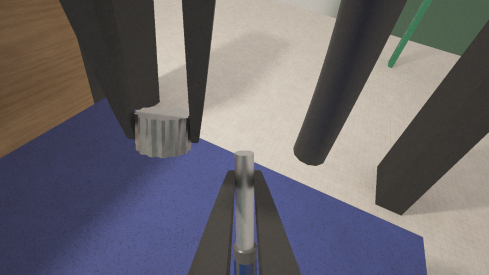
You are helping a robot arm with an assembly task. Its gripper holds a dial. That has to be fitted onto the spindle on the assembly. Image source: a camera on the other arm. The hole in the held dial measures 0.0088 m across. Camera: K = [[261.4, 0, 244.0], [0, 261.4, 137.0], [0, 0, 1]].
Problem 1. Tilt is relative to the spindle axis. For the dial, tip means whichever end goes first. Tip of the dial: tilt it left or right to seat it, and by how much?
Right by 5°

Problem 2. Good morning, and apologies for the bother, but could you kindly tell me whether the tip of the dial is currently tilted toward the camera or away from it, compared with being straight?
Away

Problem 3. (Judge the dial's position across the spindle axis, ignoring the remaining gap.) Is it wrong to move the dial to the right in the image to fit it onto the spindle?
No

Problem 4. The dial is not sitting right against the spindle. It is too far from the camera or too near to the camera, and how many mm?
Too far from the camera, by 5.7 mm.

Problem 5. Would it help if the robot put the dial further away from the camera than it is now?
No
